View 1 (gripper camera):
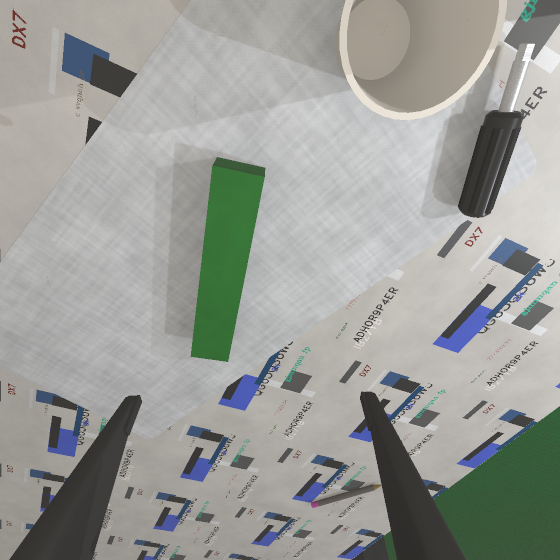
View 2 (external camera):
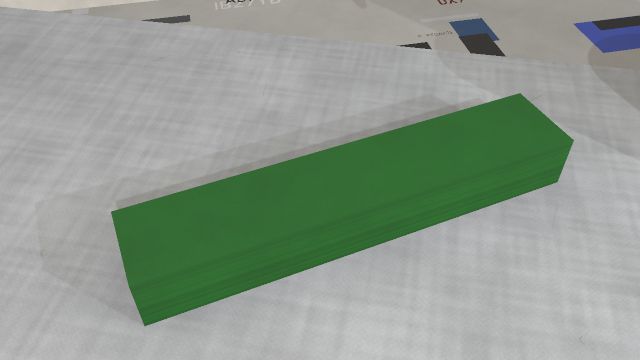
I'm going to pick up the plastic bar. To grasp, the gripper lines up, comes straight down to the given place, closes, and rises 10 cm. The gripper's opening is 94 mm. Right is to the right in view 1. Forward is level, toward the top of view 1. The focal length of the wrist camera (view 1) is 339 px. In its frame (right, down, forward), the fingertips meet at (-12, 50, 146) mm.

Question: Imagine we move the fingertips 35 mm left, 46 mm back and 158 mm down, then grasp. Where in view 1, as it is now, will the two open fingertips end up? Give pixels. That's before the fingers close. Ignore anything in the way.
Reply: (170, 285) and (276, 283)

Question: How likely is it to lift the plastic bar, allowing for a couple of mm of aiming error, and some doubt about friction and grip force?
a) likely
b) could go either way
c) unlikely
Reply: c
